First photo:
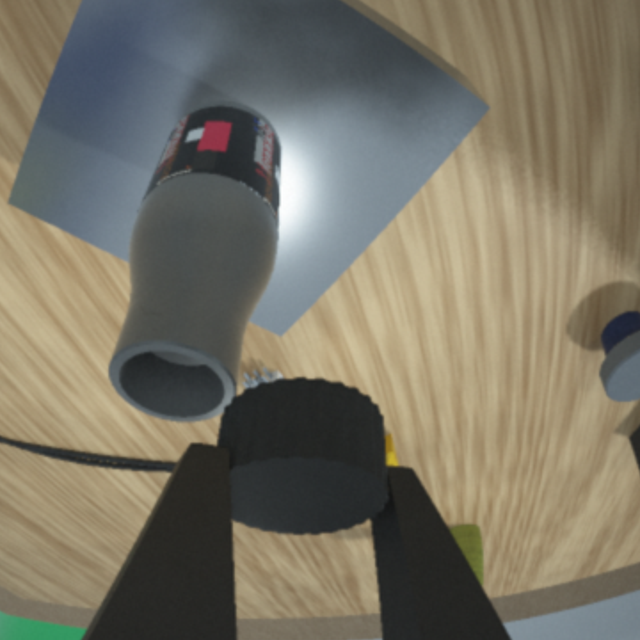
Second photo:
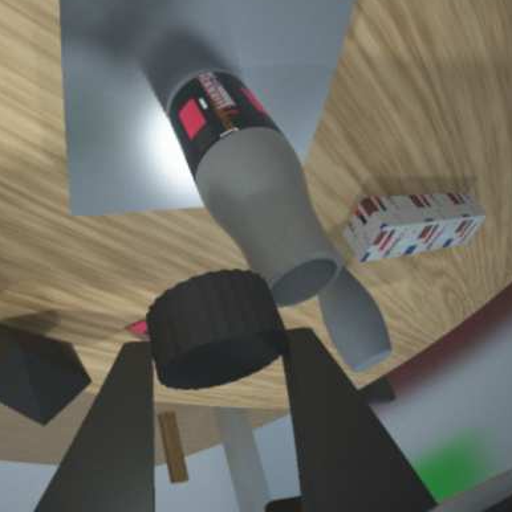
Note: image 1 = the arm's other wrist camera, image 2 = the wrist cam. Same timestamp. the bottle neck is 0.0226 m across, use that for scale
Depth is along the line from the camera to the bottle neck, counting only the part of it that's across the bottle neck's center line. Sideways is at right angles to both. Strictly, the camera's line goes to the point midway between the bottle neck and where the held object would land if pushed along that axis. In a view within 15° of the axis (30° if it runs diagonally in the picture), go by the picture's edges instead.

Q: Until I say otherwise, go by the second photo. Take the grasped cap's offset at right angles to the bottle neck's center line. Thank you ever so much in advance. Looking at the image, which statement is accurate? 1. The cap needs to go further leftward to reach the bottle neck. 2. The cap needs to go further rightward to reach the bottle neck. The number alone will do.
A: 2
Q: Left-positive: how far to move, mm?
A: -23.6 mm
